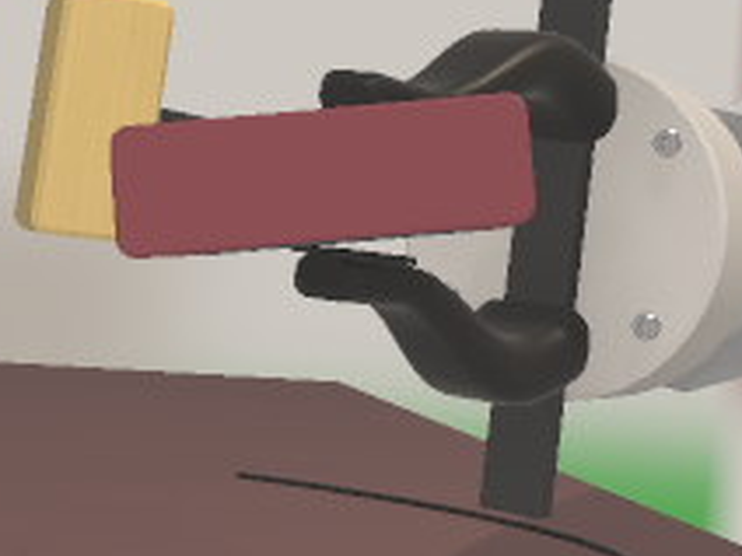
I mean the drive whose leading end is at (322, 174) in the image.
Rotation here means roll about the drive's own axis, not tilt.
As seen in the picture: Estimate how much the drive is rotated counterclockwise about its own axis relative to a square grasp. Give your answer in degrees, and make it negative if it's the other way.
12
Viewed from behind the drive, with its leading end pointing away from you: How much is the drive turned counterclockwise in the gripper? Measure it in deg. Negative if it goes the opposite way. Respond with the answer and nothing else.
-12
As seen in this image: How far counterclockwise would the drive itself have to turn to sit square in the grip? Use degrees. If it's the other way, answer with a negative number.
-12
